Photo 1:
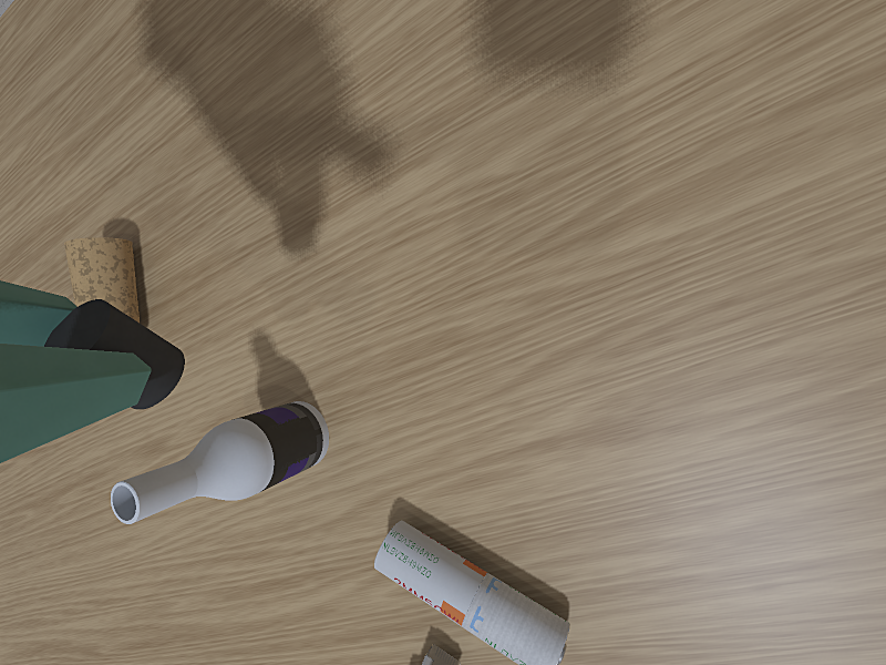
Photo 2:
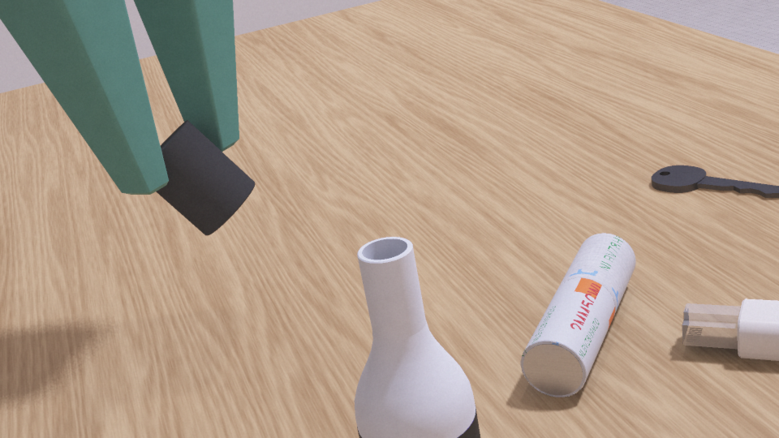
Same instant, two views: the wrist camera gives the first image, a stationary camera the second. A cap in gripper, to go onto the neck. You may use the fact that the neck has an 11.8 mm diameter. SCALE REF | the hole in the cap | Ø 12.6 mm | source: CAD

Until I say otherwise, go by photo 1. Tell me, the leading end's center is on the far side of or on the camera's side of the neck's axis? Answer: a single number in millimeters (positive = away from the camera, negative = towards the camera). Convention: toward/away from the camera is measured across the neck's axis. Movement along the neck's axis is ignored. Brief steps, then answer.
Photo 1: leading end at (156, 377), neck at (124, 503)
Photo 2: leading end at (230, 209), neck at (384, 249)
Let g be the gap along the axis, d the offset away from photo 1's camera, and s the offset downward in photo 1
s ≈ -28.5 mm
In photo 1 it looks -13.4 mm out along the axis: 0.86 g + 0.51 d + 0.05 s = -13.4
In photo 2 it looks 15.6 mm out along the axis: 0.9 g - 0.42 d + 0.07 s = 15.6
Solving: g = 4.8 mm, d = -31.6 mm
Answer: -31.6
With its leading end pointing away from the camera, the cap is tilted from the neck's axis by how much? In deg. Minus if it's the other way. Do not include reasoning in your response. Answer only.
12
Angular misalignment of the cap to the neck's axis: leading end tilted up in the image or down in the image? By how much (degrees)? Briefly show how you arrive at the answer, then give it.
Leading end at (156, 377)
20 mm back along its center line: (80, 335)
If it were straight, that would be at (64, 392)
The difference has a component of 52.7 px up in the image
At about 4.83 px/mm, that's 52.7 / 4.83 = 10.9 mm
Its back end leans asin(10.9 / 20) = 33° that way, so its leading end points down in the image
Answer: 33° down
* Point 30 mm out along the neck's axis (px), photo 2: (359, 114)
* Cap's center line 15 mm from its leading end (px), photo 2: (181, 165)
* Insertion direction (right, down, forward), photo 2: [0.17, 0.90, 0.40]
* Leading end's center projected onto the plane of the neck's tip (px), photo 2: (235, 227)
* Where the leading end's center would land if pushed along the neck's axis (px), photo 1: (174, 374)
